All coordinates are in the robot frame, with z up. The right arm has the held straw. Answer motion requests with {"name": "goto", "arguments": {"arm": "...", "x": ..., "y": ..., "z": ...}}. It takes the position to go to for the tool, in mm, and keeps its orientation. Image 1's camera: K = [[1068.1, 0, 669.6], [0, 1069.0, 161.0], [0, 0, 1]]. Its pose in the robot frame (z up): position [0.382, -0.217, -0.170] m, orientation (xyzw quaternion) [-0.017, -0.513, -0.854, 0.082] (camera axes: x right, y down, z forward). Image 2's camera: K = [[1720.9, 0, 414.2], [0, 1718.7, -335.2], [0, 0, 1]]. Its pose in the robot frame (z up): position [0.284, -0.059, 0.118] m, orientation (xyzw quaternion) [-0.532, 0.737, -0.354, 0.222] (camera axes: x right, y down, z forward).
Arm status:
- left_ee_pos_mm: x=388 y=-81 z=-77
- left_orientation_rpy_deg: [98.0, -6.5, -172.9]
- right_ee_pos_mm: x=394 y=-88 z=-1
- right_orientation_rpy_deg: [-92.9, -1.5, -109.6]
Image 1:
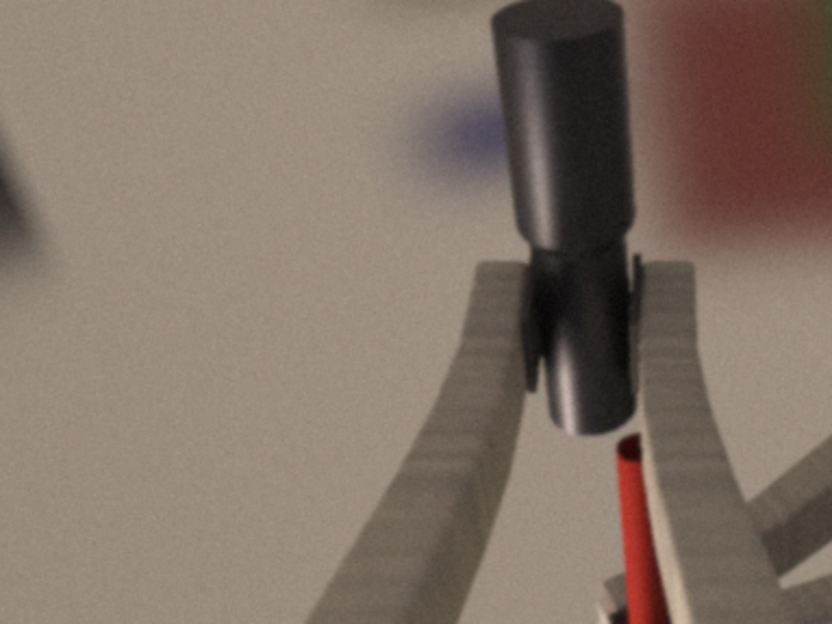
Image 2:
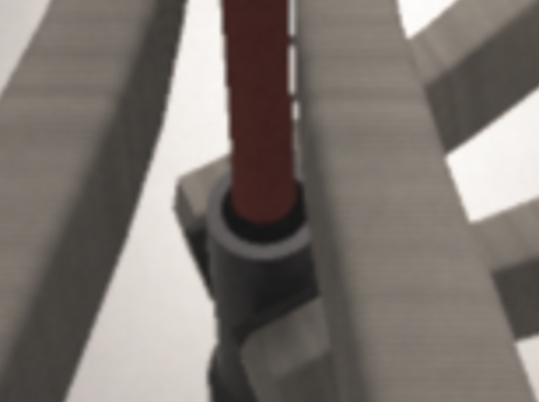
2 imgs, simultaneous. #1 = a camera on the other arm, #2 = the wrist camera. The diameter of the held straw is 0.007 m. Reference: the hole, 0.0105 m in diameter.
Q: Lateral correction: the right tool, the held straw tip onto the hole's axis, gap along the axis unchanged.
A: {"name": "goto", "arguments": {"arm": "right", "x": 400, "y": -90, "z": -1}}

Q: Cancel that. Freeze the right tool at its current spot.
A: {"name": "goto", "arguments": {"arm": "right", "x": 394, "y": -88, "z": -1}}
